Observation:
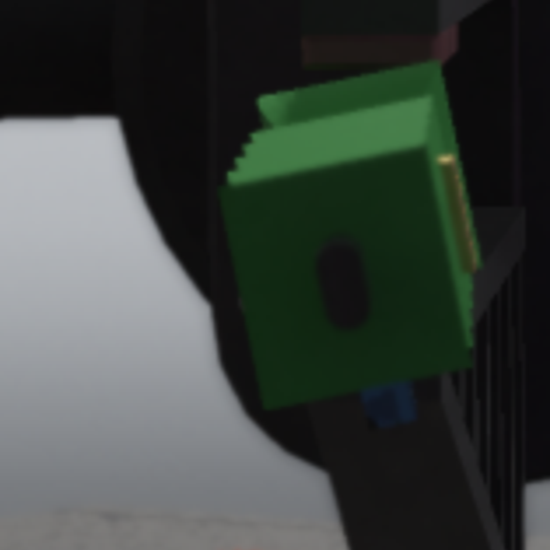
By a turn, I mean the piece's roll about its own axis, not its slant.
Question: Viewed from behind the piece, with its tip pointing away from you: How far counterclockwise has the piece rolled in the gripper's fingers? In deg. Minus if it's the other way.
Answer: -11

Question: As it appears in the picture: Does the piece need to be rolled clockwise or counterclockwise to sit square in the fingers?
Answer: Clockwise

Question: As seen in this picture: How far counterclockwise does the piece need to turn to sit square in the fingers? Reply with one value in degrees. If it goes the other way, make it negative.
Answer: -11
